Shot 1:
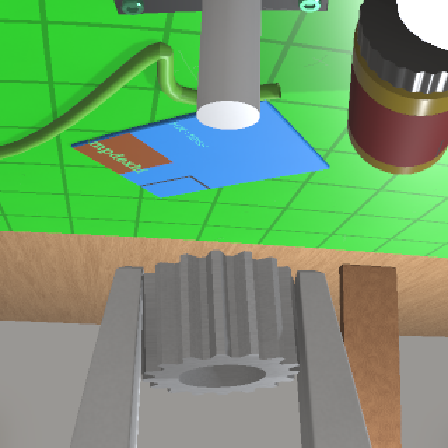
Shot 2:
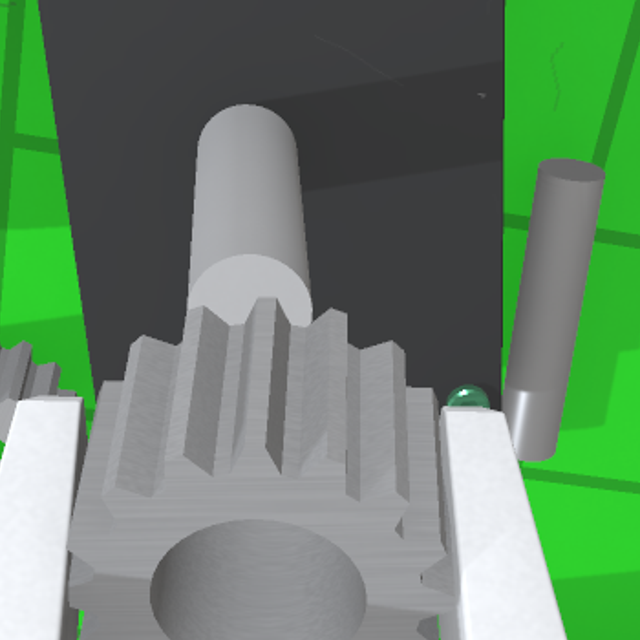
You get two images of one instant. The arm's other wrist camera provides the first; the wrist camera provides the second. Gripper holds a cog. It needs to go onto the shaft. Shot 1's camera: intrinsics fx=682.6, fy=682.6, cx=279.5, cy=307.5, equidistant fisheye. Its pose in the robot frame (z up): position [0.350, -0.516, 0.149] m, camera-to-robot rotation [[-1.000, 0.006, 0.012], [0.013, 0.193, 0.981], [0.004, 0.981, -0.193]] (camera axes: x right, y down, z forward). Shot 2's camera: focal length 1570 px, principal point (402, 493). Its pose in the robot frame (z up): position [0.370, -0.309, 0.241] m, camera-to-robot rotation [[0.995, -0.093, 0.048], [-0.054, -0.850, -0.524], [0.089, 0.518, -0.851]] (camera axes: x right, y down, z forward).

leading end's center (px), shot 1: (217, 282)
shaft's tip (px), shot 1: (228, 115)
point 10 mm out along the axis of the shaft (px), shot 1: (227, 157)
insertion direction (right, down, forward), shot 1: [0.00, -0.98, 0.19]
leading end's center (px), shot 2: (269, 444)
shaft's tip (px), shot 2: (250, 312)
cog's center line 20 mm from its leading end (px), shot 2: (258, 599)
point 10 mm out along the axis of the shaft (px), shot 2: (250, 351)
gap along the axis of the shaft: 36.7 mm
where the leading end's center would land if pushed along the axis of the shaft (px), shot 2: (264, 281)
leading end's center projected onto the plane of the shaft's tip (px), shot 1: (220, 123)

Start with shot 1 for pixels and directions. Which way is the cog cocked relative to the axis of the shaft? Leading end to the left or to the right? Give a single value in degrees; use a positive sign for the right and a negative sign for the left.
-4

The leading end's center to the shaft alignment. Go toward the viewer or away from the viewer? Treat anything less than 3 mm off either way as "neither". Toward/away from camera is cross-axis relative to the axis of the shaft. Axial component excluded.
toward

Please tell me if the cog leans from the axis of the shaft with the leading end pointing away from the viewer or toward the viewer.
away
